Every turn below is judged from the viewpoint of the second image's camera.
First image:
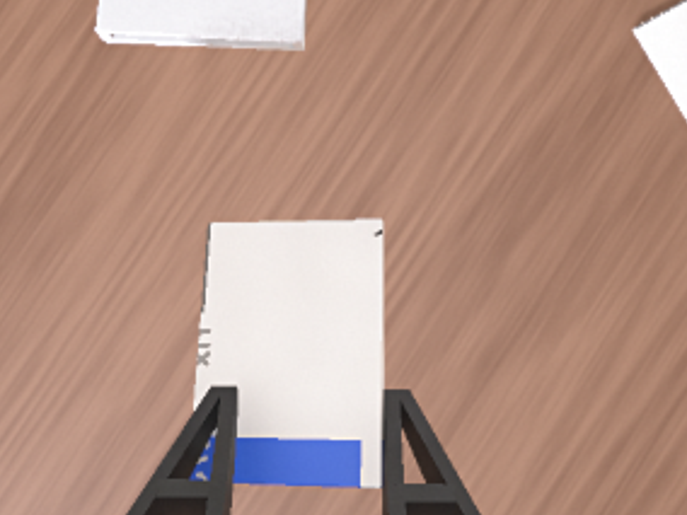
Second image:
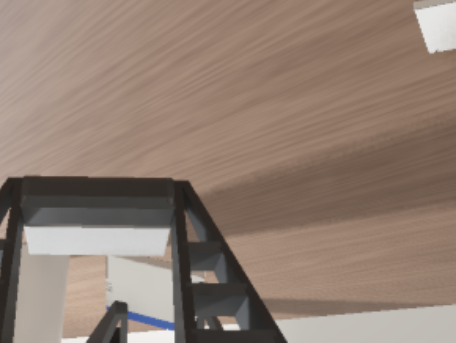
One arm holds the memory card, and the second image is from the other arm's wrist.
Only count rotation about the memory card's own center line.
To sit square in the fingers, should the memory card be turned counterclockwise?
Yes
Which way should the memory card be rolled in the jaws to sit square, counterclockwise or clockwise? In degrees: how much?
Counterclockwise, 14°
